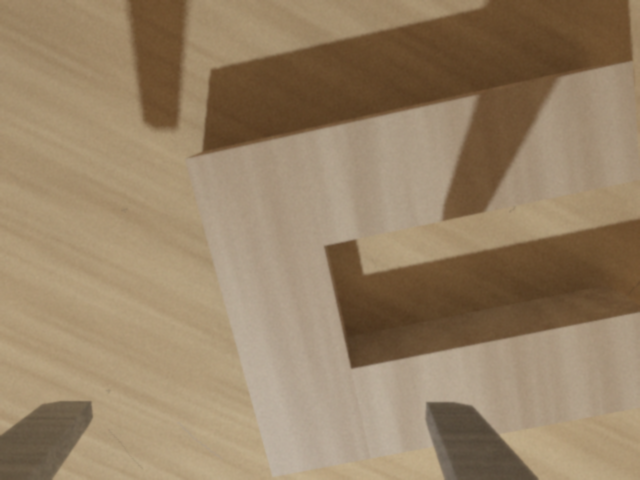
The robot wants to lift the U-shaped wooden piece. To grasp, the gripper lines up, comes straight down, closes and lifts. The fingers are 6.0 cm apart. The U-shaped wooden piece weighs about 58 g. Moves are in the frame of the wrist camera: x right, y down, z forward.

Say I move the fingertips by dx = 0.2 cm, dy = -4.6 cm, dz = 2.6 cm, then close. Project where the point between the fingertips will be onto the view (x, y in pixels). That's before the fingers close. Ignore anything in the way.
(282, 171)

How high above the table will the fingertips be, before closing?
0.9 cm

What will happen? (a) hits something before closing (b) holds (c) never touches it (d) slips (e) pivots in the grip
a
